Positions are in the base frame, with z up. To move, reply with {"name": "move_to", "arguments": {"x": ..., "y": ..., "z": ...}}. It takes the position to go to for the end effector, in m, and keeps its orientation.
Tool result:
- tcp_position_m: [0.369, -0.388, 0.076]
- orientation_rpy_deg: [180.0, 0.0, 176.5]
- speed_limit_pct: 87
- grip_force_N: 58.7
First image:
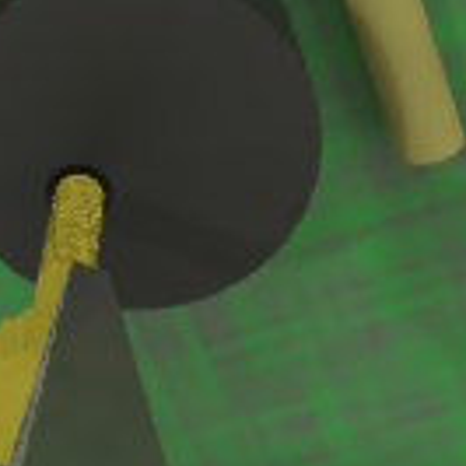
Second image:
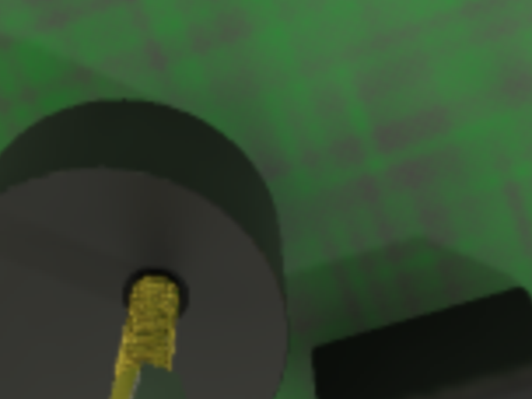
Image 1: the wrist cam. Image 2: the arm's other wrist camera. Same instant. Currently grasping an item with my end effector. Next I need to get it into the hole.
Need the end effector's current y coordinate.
-0.388

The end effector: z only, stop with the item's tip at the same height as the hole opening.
{"name": "move_to", "arguments": {"x": 0.369, "y": -0.388, "z": 0.076}}
